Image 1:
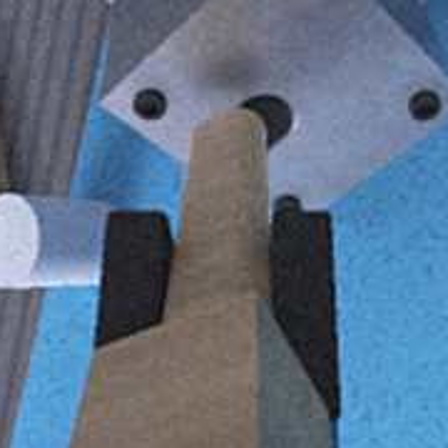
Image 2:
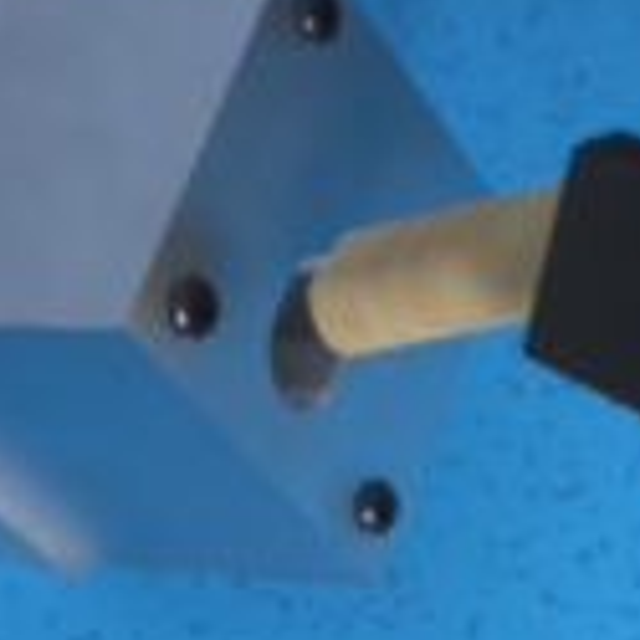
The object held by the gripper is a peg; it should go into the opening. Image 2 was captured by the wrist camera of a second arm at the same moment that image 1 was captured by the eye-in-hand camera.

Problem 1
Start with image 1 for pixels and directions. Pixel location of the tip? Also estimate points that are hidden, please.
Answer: (228, 137)
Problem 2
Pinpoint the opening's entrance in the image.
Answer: (256, 128)
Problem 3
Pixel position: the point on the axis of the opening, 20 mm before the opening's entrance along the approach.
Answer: (267, 212)
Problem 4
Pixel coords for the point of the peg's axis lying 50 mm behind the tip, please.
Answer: (213, 384)
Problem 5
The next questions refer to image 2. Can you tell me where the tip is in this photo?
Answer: (353, 292)
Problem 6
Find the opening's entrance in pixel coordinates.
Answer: (313, 334)
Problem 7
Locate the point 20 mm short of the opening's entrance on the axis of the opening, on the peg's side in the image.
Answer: (515, 336)
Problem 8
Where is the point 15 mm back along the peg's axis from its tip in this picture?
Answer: (500, 259)
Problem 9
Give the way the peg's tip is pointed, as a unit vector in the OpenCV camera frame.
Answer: [-0.70, 0.08, 0.71]
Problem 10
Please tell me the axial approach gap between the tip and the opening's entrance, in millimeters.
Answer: 8.2 mm
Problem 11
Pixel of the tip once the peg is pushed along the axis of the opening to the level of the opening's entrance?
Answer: (273, 293)
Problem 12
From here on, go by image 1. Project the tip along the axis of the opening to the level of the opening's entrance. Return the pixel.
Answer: (225, 105)
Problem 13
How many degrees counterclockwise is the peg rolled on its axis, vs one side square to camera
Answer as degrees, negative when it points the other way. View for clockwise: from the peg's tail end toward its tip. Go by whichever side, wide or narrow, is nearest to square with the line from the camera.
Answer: 29.0
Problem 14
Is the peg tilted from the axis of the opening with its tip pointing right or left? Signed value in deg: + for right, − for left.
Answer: 3.3
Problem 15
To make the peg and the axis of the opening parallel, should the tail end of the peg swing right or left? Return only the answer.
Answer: Right
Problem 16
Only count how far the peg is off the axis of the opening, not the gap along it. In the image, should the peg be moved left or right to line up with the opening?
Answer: Right
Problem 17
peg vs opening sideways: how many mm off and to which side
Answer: 4.4 mm, left
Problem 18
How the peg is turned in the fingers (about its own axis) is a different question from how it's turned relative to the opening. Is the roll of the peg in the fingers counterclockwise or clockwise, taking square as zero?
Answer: Counterclockwise
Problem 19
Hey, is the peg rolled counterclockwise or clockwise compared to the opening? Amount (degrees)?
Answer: Clockwise, 18.9°
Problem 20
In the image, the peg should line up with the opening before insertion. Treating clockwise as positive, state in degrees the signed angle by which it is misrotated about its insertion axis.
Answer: +18.9°
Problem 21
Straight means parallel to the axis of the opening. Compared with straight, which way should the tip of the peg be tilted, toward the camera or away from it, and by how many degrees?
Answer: Toward the camera, 10.6°
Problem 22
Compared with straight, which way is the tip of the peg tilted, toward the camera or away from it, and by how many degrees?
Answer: Away from the camera, 10.6°
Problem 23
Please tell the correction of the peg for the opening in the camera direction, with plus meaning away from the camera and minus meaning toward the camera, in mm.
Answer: +5.0 mm
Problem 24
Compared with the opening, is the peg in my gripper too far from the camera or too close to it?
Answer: It's too close to the camera.
